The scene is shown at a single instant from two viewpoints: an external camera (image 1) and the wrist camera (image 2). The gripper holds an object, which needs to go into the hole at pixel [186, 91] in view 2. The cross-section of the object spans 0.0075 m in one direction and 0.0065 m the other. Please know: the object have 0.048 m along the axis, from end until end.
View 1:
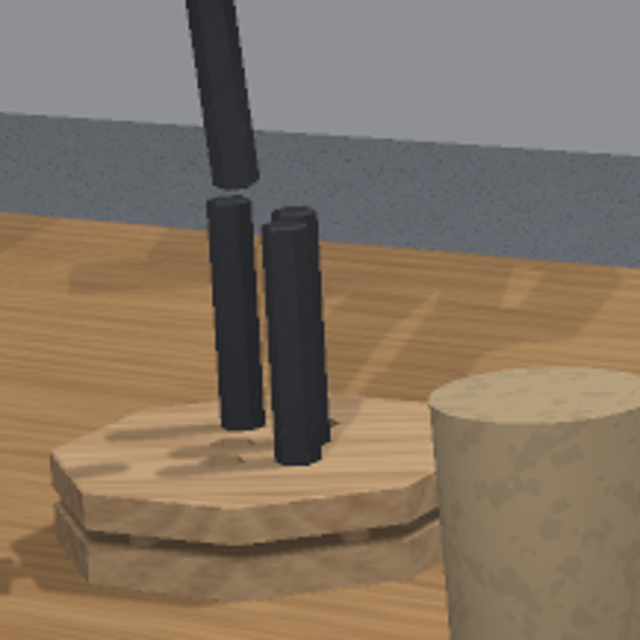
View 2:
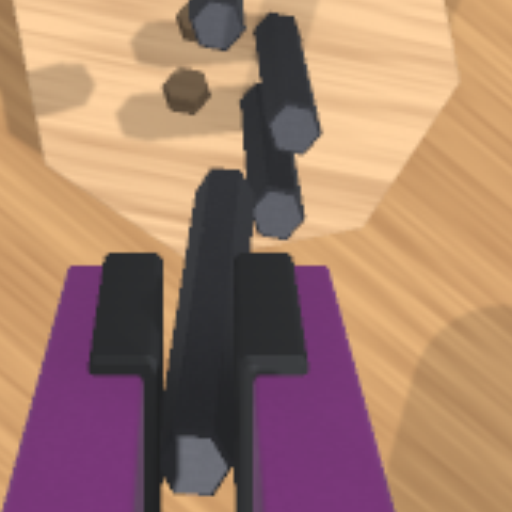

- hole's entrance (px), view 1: [222, 461]
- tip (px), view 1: [236, 184]
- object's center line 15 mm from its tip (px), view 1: [223, 93]
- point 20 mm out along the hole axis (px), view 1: [214, 340]
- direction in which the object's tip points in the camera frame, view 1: [0.11, 0.93, 0.36]
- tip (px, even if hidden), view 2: [225, 191]
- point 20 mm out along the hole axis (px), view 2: [185, 140]
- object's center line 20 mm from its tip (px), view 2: [214, 286]
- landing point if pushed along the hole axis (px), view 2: [219, 71]
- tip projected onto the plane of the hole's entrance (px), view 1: [254, 454]

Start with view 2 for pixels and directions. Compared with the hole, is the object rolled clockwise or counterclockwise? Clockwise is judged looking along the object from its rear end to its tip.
counterclockwise

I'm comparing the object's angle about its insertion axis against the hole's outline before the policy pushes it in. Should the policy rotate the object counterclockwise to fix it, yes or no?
No.

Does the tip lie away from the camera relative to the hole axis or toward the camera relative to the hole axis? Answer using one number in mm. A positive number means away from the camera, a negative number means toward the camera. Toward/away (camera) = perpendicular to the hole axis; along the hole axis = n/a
-3.0

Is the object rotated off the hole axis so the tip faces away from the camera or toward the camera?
toward

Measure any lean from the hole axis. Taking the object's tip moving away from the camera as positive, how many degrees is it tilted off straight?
-6°

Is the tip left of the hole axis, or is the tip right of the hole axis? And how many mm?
right, 5.3 mm

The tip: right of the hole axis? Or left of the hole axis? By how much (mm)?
right, 5.3 mm

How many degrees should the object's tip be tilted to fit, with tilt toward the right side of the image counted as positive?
-5°

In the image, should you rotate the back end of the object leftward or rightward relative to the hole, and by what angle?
Rightward, 5°
